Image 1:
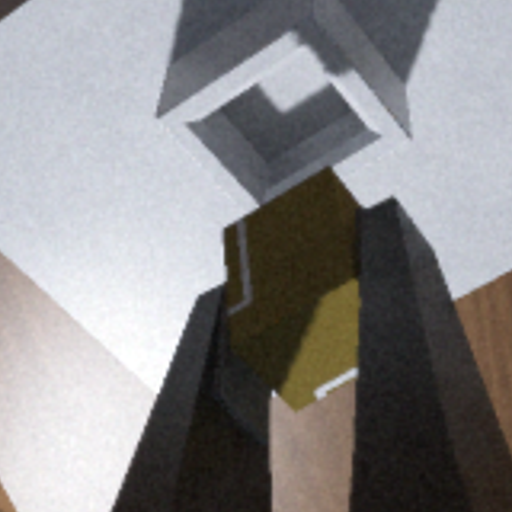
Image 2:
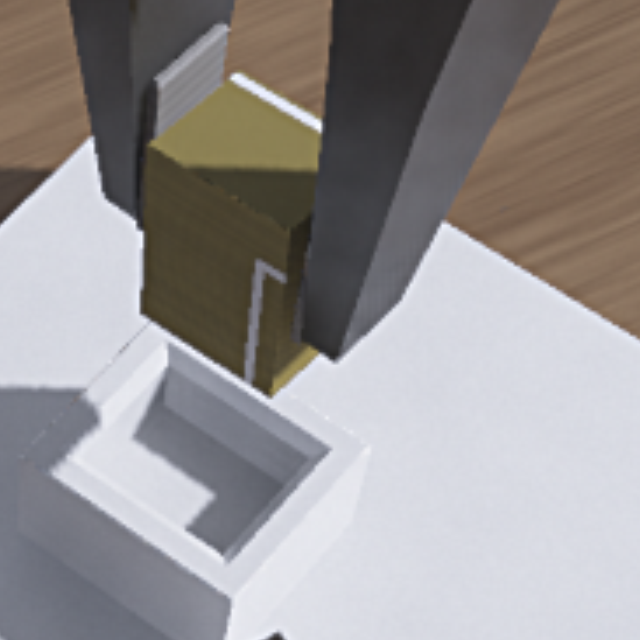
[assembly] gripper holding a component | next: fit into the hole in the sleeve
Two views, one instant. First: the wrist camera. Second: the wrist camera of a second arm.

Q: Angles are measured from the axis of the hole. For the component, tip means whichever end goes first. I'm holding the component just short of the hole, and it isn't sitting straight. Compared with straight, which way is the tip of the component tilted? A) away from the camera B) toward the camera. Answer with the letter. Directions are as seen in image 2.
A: B
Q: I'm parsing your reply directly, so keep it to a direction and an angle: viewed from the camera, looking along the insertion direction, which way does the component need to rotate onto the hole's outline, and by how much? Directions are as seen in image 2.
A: counterclockwise 3.4°
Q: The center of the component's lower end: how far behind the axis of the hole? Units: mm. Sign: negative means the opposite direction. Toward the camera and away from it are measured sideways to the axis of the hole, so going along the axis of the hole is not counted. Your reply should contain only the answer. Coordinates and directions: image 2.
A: +6
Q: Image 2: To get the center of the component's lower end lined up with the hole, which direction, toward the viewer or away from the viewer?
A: Toward
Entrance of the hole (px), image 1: (284, 129)
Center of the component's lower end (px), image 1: (302, 229)
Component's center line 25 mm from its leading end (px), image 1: (320, 328)
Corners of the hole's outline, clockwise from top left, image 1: (199, 125), (305, 55), (369, 133), (264, 197)
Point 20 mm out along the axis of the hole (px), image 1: (281, 190)
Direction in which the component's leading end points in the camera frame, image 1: [-0.12, -0.54, 0.83]
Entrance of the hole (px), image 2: (195, 450)
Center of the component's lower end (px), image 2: (247, 319)
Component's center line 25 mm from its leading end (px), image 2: (261, 175)
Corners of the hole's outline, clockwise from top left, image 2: (168, 356), (311, 450), (223, 548), (79, 450)
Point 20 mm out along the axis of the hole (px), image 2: (208, 365)
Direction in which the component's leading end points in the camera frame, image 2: [0.05, 0.56, 0.83]
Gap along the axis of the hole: 23 mm
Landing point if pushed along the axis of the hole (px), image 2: (230, 418)
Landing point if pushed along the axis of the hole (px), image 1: (304, 157)
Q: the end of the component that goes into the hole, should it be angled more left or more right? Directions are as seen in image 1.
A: right
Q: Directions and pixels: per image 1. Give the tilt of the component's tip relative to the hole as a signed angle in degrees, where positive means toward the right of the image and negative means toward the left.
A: -6.8°
